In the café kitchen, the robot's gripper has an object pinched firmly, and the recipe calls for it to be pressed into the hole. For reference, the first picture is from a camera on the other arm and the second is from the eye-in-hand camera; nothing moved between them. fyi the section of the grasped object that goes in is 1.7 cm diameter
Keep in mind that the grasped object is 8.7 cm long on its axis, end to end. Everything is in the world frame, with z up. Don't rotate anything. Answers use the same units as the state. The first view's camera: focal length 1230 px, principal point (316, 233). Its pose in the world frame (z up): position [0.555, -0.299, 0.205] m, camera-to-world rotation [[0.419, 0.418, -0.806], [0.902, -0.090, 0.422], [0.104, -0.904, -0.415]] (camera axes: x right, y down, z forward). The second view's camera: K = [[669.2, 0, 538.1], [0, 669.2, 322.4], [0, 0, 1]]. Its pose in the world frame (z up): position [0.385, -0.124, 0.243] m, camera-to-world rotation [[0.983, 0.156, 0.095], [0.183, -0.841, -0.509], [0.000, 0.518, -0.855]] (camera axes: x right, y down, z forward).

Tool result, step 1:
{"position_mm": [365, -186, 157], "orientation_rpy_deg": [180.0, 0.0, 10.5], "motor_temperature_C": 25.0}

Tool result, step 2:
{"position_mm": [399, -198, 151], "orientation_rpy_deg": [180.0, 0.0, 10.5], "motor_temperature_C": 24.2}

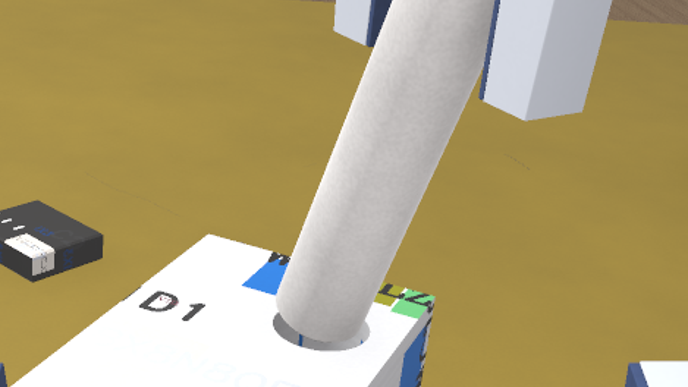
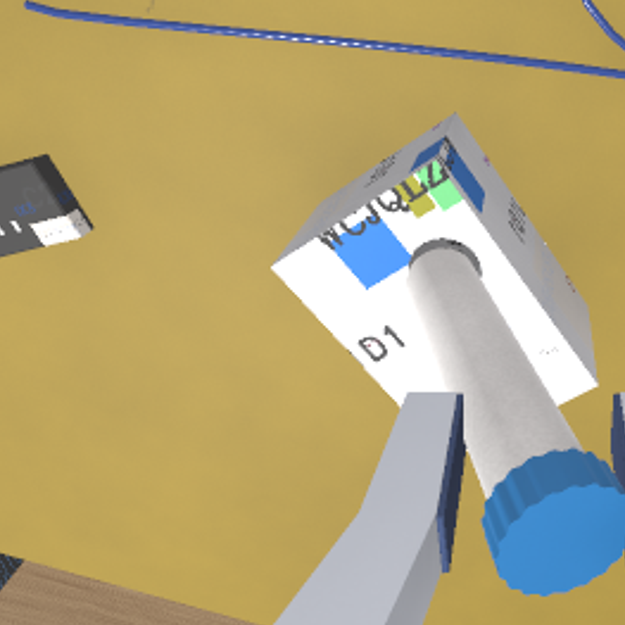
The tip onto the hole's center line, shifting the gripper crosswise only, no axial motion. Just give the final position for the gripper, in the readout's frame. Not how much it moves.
[400, -197, 151]
